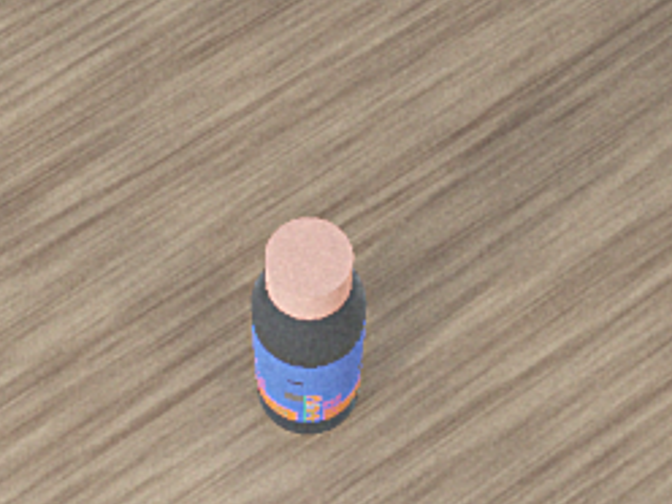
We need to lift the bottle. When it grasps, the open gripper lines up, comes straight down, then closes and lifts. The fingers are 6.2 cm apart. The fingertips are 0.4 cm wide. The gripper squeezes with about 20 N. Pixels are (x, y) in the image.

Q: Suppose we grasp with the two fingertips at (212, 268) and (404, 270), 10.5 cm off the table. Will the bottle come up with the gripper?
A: Yes.
